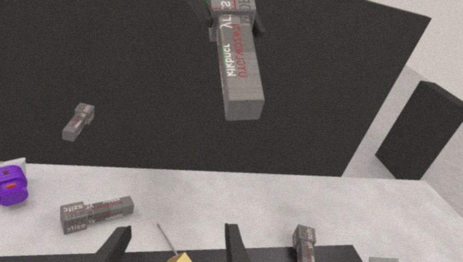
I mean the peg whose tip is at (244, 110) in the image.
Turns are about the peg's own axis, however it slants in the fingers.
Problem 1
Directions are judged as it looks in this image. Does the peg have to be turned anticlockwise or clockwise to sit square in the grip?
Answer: Clockwise
